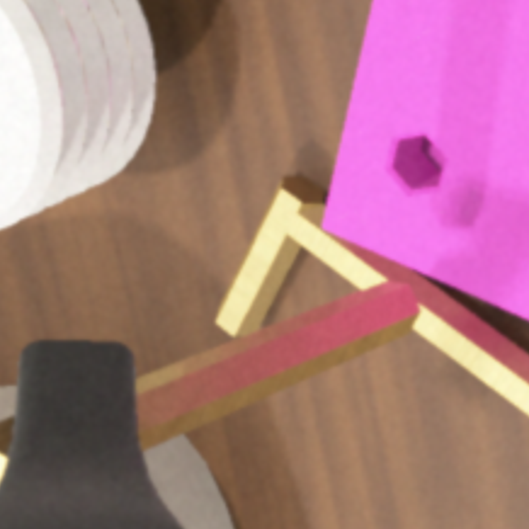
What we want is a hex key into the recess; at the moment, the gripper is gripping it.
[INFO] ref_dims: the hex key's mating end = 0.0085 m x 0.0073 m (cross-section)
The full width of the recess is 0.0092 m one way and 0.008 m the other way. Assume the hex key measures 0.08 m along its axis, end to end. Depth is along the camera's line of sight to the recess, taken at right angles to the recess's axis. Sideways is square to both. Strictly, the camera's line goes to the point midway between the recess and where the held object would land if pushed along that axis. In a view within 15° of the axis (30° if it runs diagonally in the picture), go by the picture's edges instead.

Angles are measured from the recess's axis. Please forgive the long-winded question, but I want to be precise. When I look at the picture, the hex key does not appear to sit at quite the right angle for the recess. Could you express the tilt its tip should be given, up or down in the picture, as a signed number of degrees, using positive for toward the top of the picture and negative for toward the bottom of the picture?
+8°
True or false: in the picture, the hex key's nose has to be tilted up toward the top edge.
True
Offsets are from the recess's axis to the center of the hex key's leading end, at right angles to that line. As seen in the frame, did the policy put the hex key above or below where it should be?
Below
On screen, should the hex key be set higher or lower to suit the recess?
higher
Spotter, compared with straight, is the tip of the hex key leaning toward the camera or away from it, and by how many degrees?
Toward the camera, 2°
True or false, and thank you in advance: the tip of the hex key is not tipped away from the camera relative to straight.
True
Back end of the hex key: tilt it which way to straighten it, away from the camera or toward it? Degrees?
Toward the camera, 2°
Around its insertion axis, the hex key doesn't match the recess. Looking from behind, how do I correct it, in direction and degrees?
Counter-clockwise by 11°
